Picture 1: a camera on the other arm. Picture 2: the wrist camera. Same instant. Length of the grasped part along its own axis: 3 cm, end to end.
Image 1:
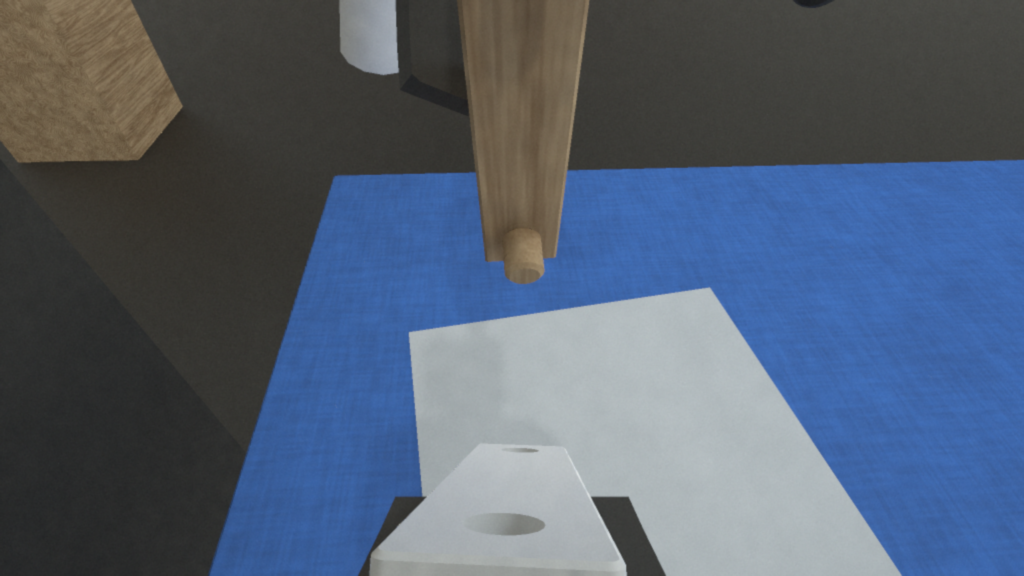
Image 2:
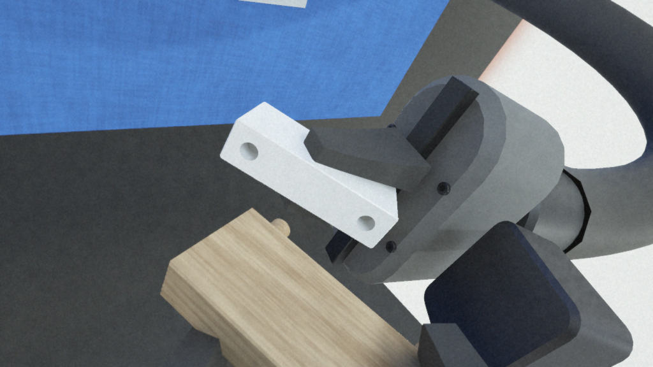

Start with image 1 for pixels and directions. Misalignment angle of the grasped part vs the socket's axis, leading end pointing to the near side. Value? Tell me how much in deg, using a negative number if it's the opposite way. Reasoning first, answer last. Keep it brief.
If it were straight, the grasped part would be seen about 116° from end-on
It's seen about 133° from end-on
Its rear end leans 133 - 116 = 17° to the far side, so its leading end points to the near side
Answer: +17
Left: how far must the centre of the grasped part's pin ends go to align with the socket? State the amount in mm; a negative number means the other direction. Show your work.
Leading end at [528, 158], socket at [515, 473]
Gap along the axis ≈ 31.5 mm
Pushed straight in, it lands at [518, 513]
Its miss has a component of 4.7 px right
Scale that way ≈ 9.86 px/mm
Offset = 4.7 / 9.86 = 0.5 mm
Answer: +0.5
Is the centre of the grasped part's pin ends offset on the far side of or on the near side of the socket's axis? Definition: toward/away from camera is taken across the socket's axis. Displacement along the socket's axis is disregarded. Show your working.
Image 1: leading end at [528, 158], socket at [515, 473]
Image 2: leading end at [351, 285], socket at [308, 188]
Let g be the gap along the axis, d the offset away from image 1's camera, and s the offset to the right in image 1
s ≈ 0.5 mm
In image 1 it looks 28.0 mm out along the axis: 0.99 g + 0.16 d = 28.0
In image 2 it looks 19.4 mm across the axis (right is positive): -0.99 d + 0.12 s = 19.4
Solving: g = 31.4 mm, d = -19.5 mm
Answer: Near side
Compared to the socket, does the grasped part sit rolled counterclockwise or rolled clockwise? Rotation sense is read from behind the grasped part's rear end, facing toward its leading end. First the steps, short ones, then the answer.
Across its leading end, its midline runs from [500, 159] to [555, 156]
Matched to the socket, that would run from [500, 160] to [555, 155]
So it's rolled about 2° counterclockwise
Answer: Counterclockwise
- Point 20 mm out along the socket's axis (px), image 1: [519, 309]
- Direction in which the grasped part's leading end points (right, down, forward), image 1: [0.07, 0.88, -0.48]
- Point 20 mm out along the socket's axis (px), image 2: [293, 222]
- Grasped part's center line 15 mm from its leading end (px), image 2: [323, 330]
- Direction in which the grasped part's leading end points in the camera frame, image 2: [0.45, -0.35, 0.82]
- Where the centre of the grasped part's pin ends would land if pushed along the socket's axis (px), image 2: [359, 216]
